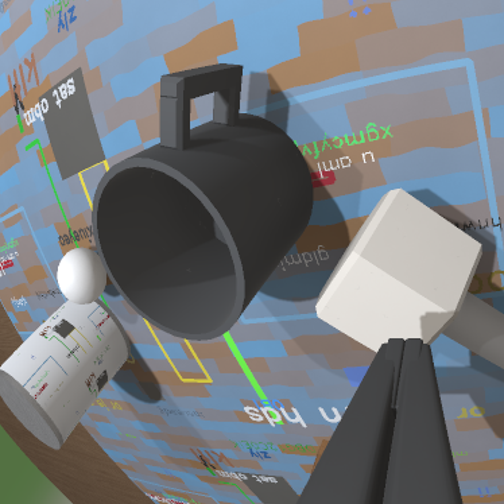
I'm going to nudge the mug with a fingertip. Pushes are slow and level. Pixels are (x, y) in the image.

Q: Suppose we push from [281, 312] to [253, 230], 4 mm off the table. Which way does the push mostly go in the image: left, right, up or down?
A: up

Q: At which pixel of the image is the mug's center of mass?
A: [214, 200]

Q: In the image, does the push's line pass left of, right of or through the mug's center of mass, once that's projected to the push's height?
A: Through it

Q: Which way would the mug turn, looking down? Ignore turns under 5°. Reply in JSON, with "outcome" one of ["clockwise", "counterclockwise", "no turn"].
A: {"outcome": "no turn"}
